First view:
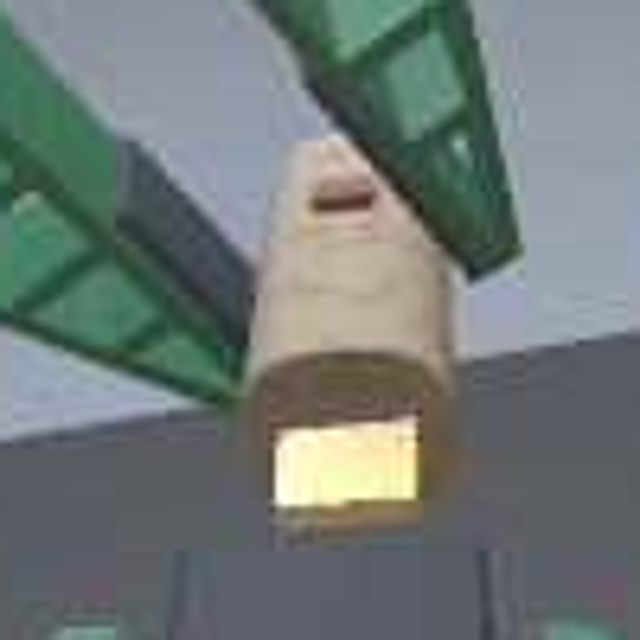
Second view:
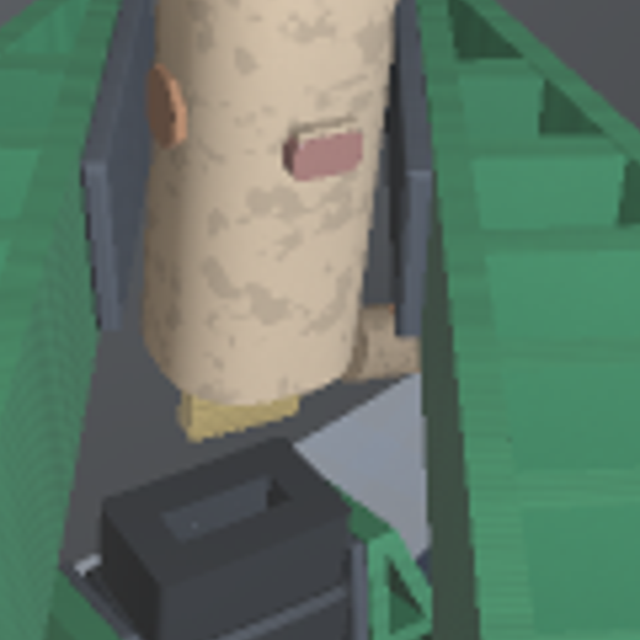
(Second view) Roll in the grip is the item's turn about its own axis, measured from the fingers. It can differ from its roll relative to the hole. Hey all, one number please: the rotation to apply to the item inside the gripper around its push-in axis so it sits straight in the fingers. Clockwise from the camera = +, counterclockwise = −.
29°
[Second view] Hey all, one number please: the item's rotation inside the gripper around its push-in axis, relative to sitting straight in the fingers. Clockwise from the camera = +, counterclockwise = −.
-29°
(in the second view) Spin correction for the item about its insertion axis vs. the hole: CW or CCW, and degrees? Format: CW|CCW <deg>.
CCW 7
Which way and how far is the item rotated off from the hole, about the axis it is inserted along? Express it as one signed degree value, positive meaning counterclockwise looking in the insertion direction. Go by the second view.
-7°
